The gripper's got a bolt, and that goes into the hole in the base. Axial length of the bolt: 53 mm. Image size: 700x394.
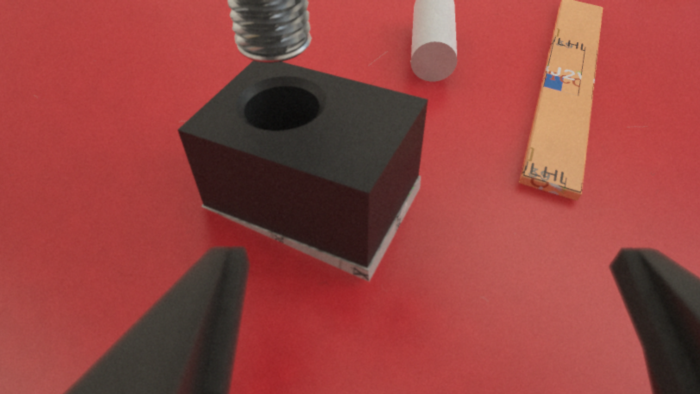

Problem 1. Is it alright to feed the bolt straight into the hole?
No. Move the bolt 5.6 mm to the near side. Then guide it straight in.
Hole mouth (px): (281, 102)
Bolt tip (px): (274, 44)
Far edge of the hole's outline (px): (278, 80)
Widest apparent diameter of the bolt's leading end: 69 px
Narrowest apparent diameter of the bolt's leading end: 35 px
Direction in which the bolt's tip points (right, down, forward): [0.03, 0.66, 0.75]
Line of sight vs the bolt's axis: 61 degrees
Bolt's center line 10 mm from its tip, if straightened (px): (268, 7)
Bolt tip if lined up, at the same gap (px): (274, 55)
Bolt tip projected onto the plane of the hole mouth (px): (280, 90)
